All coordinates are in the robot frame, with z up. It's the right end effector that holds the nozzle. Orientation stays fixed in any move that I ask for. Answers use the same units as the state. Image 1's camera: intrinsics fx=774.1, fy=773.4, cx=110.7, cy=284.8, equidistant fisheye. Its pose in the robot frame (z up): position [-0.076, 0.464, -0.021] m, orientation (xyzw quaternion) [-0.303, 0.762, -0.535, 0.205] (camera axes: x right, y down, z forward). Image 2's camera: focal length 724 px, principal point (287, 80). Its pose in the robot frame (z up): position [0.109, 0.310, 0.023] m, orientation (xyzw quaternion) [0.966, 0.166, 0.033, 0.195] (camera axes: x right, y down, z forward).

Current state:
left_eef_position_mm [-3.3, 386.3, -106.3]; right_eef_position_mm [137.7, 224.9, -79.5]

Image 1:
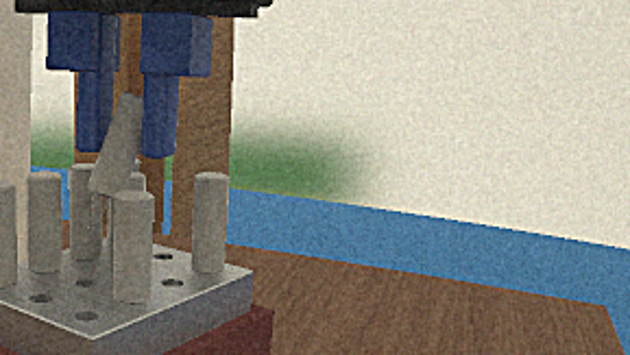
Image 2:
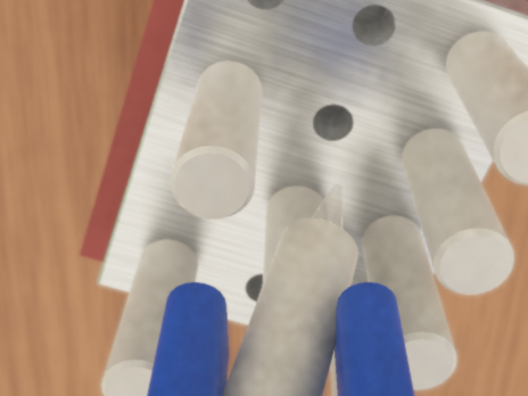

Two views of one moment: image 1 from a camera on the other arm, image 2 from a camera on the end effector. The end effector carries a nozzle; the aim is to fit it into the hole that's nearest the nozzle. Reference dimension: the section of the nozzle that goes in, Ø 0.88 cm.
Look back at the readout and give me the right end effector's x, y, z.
[137.7, 224.9, -79.5]
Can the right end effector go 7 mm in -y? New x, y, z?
[137.7, 217.9, -79.5]
